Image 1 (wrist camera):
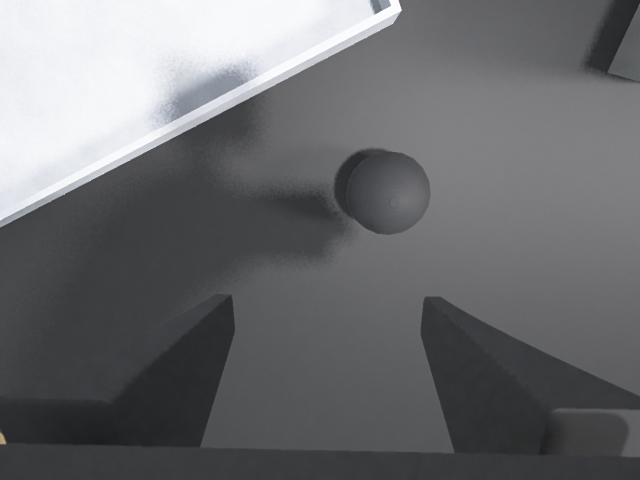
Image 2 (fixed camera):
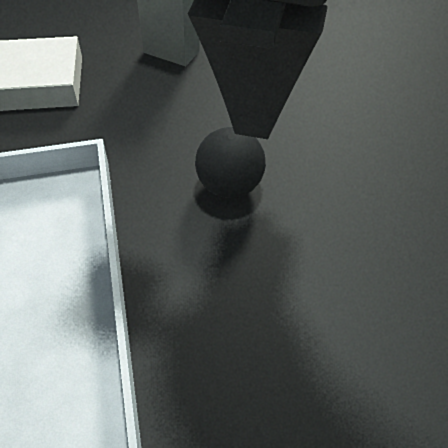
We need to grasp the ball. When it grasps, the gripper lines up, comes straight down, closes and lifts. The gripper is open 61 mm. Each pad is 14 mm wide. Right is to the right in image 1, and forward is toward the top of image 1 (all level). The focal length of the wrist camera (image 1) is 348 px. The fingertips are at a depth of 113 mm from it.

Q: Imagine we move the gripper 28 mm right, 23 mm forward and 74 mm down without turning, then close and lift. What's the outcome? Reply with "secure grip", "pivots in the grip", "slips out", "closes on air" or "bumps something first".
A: slips out

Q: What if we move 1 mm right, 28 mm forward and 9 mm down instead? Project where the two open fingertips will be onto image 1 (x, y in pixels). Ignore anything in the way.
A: (237, 224) and (427, 225)

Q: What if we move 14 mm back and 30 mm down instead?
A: (254, 305) and (400, 307)
